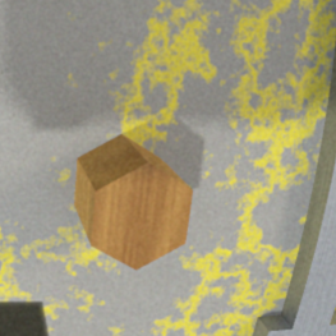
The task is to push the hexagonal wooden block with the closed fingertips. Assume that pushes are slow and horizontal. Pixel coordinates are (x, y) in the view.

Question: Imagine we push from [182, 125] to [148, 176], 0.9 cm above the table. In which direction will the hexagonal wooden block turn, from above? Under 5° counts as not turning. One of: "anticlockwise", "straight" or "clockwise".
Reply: clockwise

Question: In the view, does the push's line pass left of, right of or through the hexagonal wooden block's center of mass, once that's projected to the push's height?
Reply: Right of it

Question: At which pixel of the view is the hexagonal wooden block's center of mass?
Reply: [129, 198]
